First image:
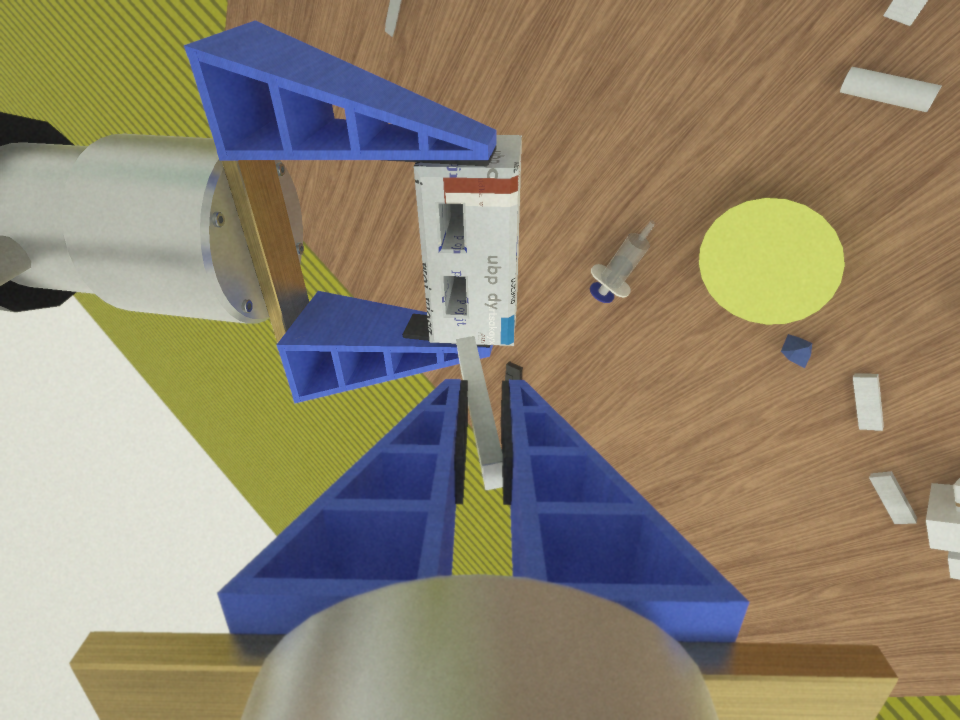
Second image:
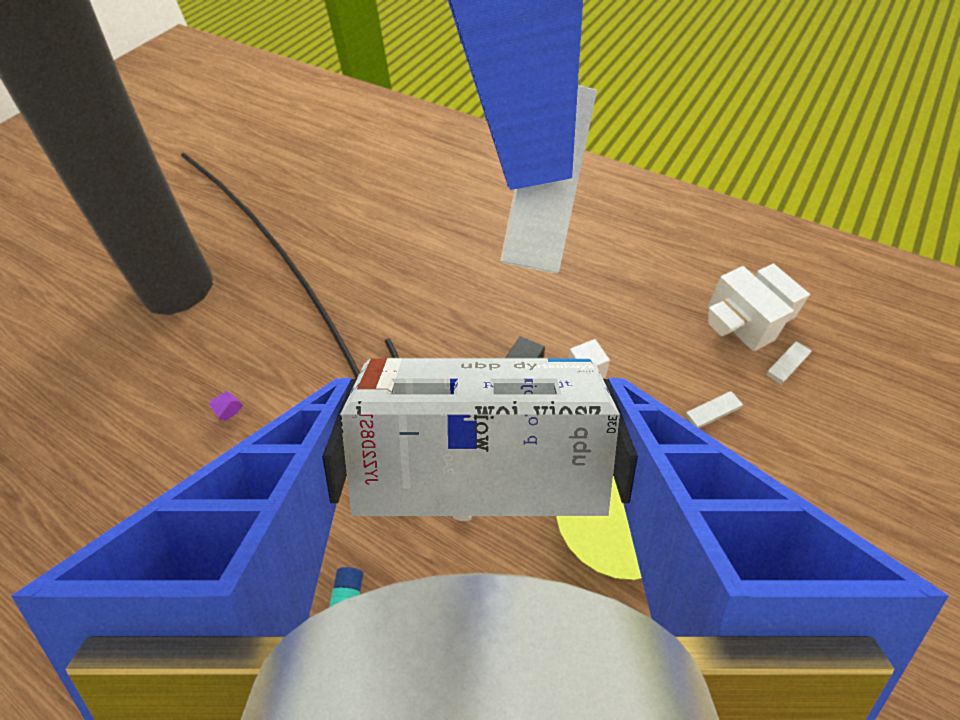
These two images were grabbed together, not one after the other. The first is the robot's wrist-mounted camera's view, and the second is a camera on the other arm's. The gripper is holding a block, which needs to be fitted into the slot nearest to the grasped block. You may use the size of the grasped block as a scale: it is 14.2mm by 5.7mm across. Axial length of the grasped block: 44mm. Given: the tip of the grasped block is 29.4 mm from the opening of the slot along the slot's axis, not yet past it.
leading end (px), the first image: (467,351)
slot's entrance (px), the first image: (455,297)
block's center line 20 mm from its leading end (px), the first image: (478,403)
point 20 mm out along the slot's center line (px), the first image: (447,331)
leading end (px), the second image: (528,267)
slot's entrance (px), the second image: (524,386)
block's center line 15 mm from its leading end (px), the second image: (541,207)
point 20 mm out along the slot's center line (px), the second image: (527,312)
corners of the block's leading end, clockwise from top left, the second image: (500,262), (502,262), (558,273), (553,273)
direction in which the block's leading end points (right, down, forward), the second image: [-0.19, 0.97, 0.13]
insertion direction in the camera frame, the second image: [0.00, 0.92, 0.39]
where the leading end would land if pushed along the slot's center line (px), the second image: (525,374)
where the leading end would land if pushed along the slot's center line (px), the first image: (476,299)
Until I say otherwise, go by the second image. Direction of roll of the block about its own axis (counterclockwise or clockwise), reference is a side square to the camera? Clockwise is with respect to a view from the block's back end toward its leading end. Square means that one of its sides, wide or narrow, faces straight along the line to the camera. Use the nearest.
counterclockwise
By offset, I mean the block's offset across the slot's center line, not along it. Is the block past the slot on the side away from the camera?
Yes
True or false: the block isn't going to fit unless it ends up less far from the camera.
True
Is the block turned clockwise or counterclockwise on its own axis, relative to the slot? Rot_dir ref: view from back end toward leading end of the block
counterclockwise
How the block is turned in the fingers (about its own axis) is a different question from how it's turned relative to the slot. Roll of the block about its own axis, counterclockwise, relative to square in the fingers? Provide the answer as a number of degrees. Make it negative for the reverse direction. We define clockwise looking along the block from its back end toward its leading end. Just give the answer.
4
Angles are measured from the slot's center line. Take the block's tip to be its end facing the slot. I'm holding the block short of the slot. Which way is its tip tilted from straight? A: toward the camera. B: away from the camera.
A
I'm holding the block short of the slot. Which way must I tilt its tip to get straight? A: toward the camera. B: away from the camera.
B
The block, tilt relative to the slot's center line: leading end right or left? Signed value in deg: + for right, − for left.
-10
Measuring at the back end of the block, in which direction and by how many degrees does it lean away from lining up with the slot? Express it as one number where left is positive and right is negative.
-10°
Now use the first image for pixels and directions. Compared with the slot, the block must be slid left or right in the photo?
Left
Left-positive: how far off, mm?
-7.3 mm
